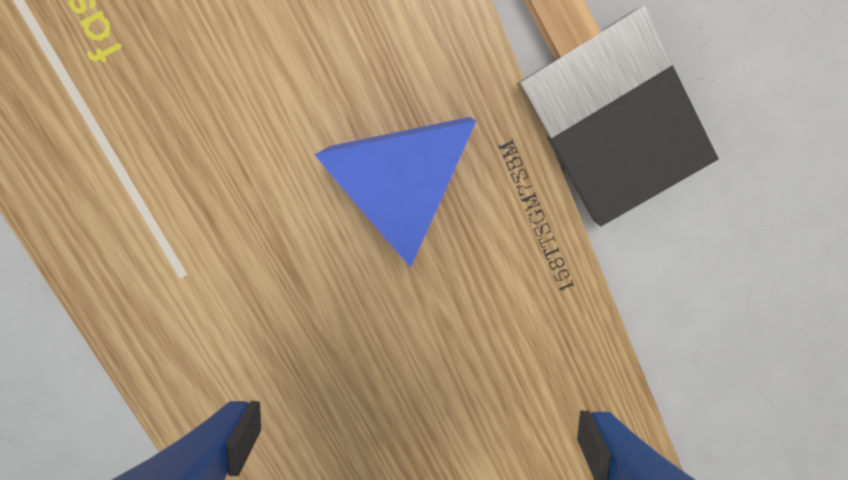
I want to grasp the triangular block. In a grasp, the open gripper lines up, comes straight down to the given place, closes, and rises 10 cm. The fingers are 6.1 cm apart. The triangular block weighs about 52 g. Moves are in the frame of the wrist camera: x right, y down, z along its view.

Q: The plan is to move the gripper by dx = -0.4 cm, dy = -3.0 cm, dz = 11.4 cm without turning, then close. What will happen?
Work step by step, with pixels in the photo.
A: Open fingertips: (332, 249) and (488, 253)
Their height above the table: 3.8 cm
Way in: clear.
Between the pads: nothing. They close 0.3 cm short of it.
Answer: The fingers miss it, and close on air.

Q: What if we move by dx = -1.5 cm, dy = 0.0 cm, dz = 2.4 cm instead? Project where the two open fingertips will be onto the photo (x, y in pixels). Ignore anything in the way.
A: (225, 383) and (484, 391)
